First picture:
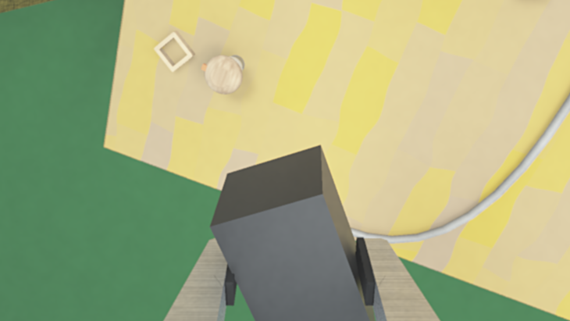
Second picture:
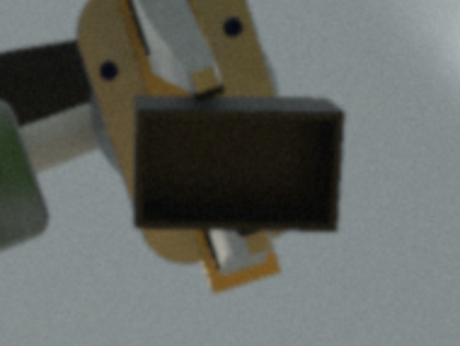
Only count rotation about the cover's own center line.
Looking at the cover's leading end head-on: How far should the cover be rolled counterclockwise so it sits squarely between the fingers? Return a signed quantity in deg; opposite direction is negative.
20
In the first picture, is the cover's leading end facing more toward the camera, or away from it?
Away
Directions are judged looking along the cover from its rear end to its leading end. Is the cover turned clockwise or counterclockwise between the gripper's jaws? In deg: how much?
20° counterclockwise
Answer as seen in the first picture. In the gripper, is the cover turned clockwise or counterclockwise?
Counterclockwise
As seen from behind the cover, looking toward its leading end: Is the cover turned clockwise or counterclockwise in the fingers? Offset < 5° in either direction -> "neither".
Counterclockwise
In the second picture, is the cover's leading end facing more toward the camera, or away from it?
Toward
